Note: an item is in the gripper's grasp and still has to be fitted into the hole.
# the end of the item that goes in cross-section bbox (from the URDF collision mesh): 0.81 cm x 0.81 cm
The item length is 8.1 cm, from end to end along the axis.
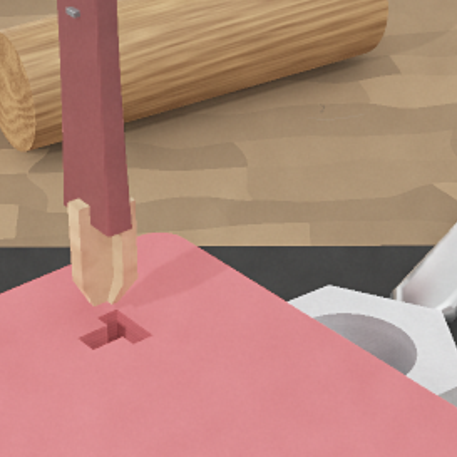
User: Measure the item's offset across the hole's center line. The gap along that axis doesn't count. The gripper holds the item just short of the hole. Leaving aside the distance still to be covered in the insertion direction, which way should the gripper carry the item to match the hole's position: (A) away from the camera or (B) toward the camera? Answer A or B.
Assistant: B
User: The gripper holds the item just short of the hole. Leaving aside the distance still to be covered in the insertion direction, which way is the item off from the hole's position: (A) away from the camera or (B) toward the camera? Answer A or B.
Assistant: A
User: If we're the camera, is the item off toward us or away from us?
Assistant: away from us
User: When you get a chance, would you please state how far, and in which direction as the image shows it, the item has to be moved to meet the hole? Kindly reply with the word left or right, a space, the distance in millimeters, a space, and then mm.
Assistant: right 1 mm
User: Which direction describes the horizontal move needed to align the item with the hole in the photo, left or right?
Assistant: Right
